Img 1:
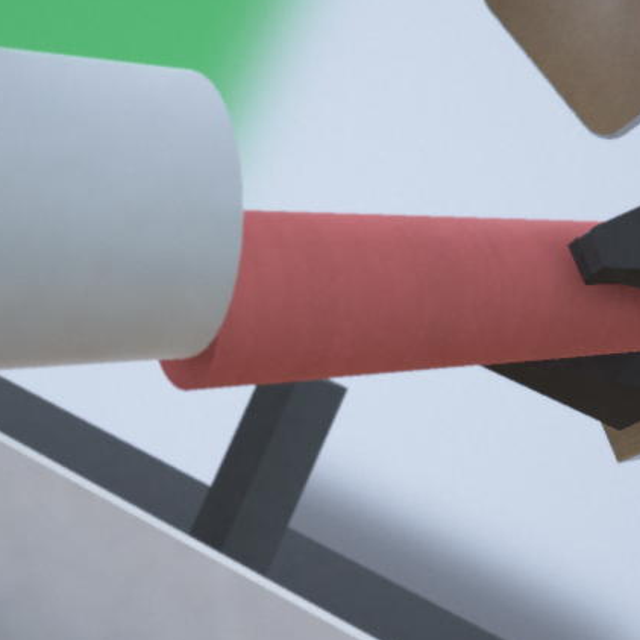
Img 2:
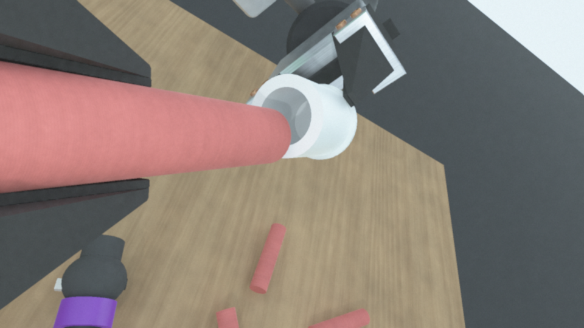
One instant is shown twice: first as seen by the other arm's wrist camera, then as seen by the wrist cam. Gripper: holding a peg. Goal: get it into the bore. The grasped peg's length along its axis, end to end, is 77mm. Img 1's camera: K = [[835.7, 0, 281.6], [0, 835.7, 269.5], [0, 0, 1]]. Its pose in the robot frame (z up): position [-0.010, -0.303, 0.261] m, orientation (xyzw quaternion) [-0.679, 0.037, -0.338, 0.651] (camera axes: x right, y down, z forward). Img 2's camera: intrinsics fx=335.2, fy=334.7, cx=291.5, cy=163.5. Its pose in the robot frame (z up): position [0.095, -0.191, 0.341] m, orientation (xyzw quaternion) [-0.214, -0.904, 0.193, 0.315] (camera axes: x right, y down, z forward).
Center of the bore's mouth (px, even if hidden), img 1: (178,215)
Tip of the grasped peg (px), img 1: (180,299)
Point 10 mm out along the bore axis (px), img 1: (269,217)
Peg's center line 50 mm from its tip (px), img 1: (535,289)
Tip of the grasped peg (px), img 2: (266,136)
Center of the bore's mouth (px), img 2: (284,116)
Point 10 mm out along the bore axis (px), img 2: (268,113)
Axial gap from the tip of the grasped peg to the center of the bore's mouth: 1 mm
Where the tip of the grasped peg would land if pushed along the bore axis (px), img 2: (268,136)
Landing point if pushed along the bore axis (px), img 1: (167,299)
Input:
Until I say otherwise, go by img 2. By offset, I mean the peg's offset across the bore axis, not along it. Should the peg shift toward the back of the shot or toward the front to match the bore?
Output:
Toward the front
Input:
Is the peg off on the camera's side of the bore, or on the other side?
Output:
the other side
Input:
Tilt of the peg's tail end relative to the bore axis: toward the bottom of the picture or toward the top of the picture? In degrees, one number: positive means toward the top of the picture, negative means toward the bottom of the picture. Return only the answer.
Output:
-1
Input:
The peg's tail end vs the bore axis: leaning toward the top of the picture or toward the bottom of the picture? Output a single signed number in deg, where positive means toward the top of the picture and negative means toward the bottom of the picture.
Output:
-1
